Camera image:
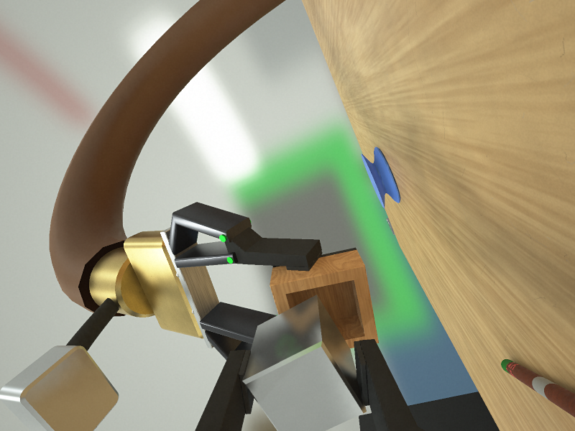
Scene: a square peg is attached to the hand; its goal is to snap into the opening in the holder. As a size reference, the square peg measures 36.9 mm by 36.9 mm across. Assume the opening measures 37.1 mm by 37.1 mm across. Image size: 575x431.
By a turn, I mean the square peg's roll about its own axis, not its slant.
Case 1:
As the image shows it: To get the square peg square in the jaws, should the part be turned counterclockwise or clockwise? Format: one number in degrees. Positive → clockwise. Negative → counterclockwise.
24

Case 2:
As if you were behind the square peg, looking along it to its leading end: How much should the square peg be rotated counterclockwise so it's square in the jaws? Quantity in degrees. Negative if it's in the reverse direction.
-24
